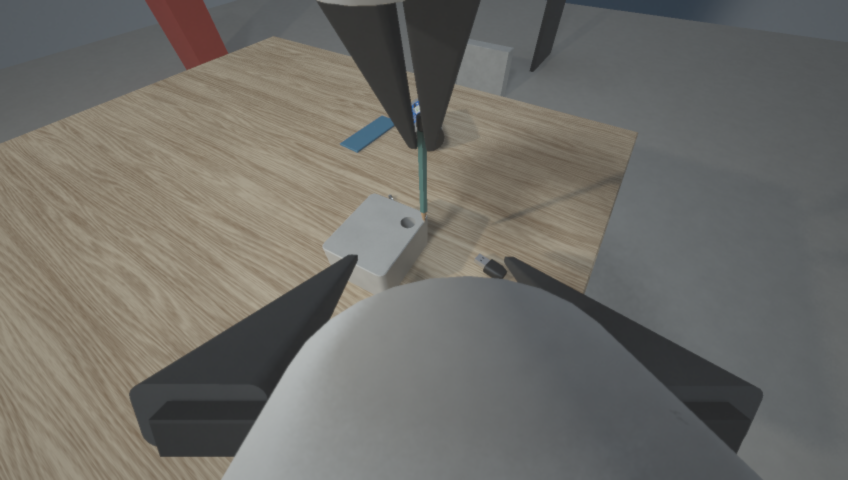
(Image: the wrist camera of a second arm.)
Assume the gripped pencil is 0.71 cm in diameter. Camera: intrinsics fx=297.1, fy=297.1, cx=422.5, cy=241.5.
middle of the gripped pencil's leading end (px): (423, 222)
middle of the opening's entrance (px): (408, 222)
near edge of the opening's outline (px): (408, 228)
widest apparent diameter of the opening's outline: 15 px
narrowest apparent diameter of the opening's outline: 11 px
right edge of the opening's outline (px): (415, 222)
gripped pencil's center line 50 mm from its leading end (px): (422, 178)
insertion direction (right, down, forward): [0.01, 0.62, 0.79]
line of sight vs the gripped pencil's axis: 42°
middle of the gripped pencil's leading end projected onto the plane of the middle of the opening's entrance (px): (423, 222)
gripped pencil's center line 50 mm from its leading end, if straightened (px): (423, 178)

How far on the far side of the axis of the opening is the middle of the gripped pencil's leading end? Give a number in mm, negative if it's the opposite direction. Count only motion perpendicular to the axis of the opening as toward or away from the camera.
-1

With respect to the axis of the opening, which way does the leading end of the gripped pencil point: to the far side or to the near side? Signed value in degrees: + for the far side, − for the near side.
0

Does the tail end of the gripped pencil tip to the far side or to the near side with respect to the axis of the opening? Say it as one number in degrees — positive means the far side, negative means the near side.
0
